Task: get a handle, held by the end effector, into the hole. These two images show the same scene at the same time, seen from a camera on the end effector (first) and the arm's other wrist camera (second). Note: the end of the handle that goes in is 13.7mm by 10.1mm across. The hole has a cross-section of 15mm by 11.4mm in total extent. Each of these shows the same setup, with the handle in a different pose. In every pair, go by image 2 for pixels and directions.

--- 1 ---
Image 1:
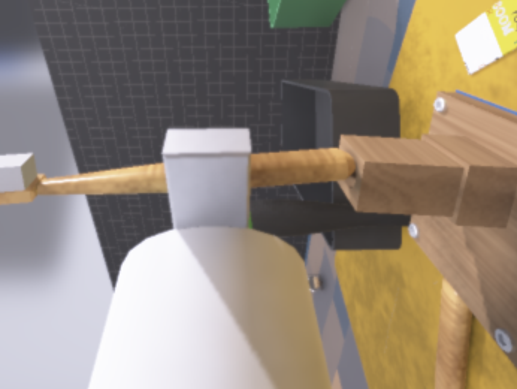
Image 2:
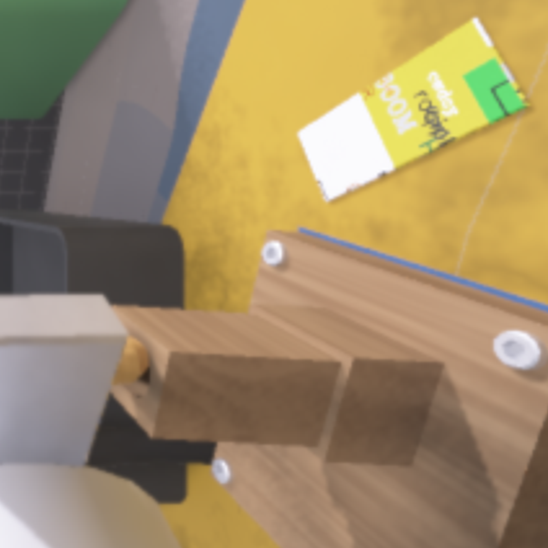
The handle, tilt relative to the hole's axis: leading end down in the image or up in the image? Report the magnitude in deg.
Up, 7°

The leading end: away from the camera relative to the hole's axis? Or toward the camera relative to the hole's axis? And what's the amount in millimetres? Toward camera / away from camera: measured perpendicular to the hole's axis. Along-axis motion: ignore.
Toward, 4.7 mm

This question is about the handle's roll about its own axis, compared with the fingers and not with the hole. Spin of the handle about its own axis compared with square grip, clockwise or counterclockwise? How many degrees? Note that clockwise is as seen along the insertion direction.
Counterclockwise, 17°

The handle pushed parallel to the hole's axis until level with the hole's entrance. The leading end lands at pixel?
(141, 353)

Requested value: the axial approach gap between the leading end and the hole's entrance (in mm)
1.0 mm

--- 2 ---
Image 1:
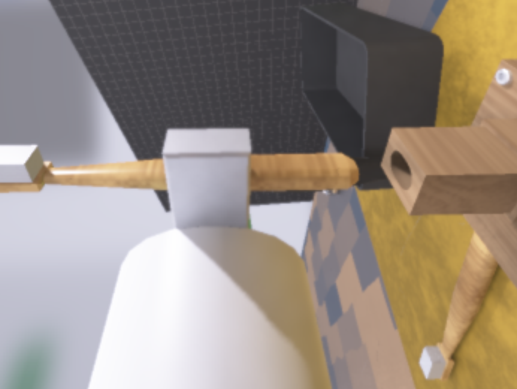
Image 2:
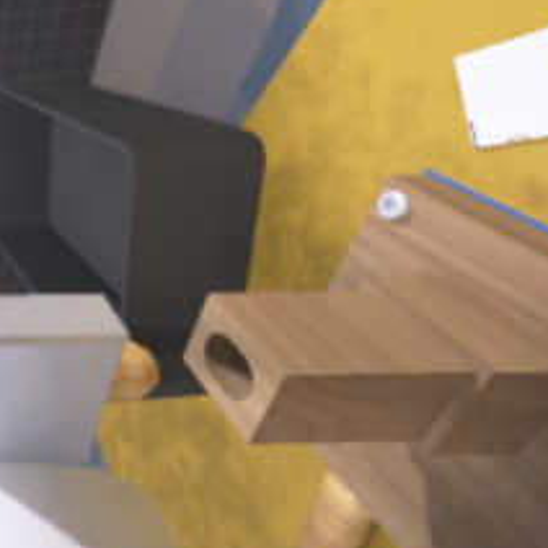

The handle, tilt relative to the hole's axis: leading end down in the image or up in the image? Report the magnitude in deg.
0°

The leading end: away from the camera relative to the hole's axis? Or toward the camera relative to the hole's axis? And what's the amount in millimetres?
0.0 mm

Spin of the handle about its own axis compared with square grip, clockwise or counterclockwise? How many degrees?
0°

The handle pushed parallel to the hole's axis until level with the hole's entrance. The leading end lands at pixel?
(227, 365)

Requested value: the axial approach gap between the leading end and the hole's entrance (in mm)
17.1 mm
